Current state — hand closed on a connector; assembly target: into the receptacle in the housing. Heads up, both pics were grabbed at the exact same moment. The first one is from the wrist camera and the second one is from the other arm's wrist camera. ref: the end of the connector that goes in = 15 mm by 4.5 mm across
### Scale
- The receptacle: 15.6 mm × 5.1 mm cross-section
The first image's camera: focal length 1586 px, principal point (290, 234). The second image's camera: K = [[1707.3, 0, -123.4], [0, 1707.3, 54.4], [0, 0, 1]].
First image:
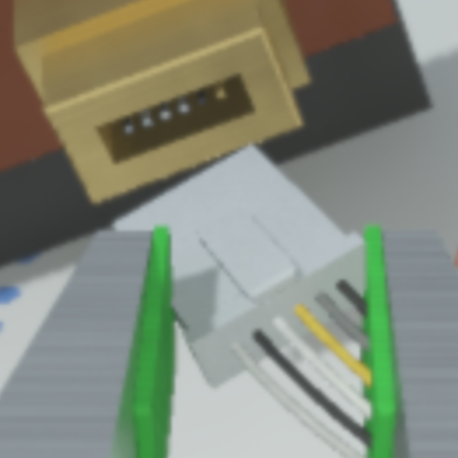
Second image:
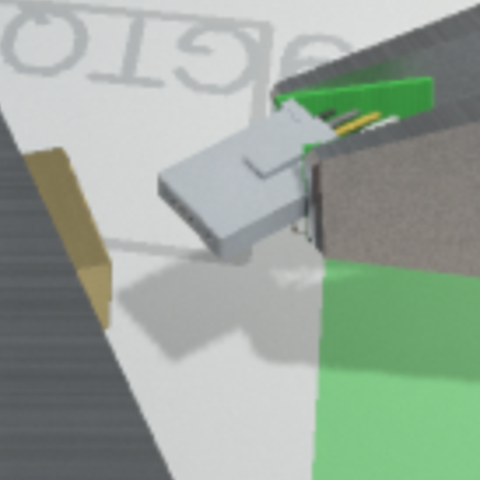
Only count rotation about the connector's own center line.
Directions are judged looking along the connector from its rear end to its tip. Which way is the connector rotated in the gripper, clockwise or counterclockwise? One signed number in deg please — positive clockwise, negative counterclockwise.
-22.4
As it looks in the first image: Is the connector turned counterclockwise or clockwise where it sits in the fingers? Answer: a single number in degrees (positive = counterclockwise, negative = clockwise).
22.4
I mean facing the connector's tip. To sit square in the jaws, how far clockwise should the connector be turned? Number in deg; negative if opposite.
-22.4
